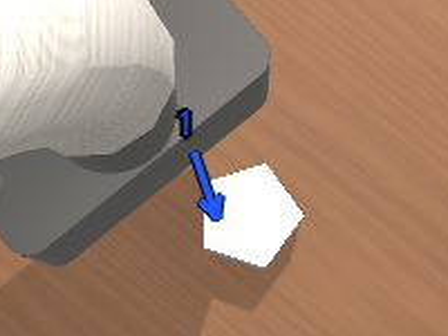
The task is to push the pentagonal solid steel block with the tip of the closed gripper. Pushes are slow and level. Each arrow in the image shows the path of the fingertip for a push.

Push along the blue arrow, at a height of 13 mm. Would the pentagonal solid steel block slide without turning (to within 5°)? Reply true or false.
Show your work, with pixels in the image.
The push goes from (194, 154) to (216, 216).
In the image, it goes mostly down.
The center of mass is at (248, 217).
The push's line passes left of the center of mass.
Pushing down, left of the center of mass, turns it counterclockwise.
Answer: false
